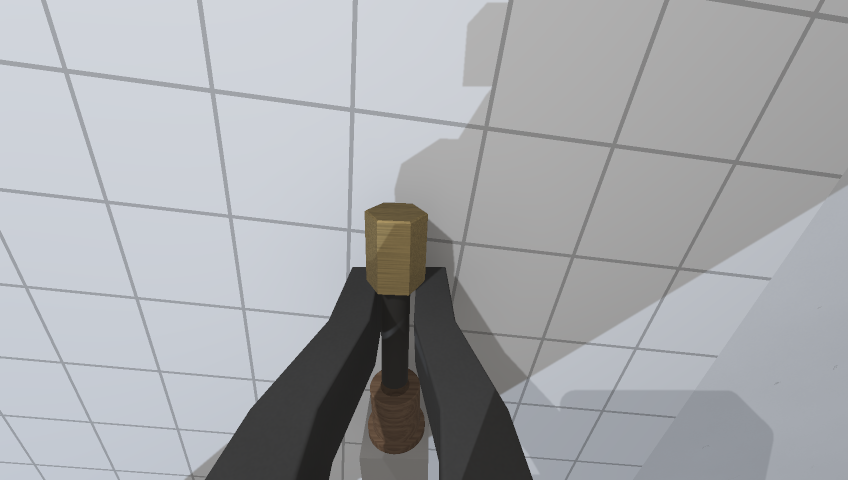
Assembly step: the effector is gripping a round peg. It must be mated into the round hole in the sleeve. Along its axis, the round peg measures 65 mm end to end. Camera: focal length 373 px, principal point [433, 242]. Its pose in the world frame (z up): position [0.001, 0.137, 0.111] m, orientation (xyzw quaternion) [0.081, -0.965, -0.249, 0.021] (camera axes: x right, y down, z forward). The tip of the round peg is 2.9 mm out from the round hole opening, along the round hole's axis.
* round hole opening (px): [395, 384]
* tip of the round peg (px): [394, 379]
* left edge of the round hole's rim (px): [380, 385]
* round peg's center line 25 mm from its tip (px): [395, 323]
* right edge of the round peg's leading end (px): [407, 378]
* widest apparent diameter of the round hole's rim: 29 px
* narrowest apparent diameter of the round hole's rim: 23 px
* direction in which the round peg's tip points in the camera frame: [-0.05, 0.91, 0.42]
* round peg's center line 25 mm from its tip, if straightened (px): [392, 326]
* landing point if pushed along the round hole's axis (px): [395, 384]

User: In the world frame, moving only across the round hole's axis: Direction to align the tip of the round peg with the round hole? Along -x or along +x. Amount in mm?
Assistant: 0.0 mm

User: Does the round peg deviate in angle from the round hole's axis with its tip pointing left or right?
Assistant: left

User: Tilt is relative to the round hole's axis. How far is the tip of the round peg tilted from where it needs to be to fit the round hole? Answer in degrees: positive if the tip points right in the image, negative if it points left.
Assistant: -2°

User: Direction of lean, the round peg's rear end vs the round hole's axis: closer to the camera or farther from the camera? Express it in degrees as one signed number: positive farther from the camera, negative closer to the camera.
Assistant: +4

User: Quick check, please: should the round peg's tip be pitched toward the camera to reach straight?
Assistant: No

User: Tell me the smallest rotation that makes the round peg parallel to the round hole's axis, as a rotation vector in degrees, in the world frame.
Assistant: [-4, -1, 2]

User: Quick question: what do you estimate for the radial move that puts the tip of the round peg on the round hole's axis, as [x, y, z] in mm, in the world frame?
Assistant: [0.0, 0.0, 0.0]
